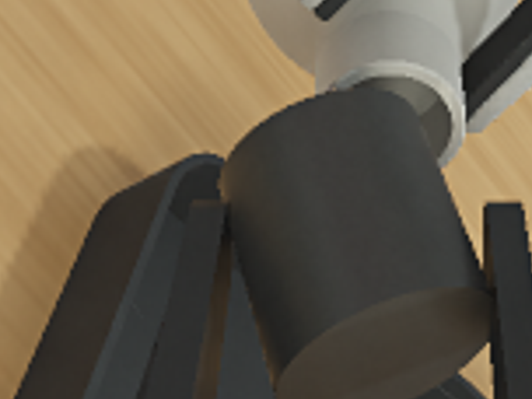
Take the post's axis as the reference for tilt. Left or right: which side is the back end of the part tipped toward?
Right
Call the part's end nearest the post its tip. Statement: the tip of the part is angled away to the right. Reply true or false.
false
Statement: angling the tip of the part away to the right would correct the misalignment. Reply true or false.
true
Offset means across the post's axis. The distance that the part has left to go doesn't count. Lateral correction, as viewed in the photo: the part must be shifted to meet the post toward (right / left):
Right
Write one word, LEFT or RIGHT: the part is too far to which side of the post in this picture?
LEFT
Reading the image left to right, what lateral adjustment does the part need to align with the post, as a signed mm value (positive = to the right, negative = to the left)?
+8 mm
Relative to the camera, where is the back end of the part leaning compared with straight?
Away from the camera
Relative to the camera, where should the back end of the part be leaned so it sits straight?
Toward the camera
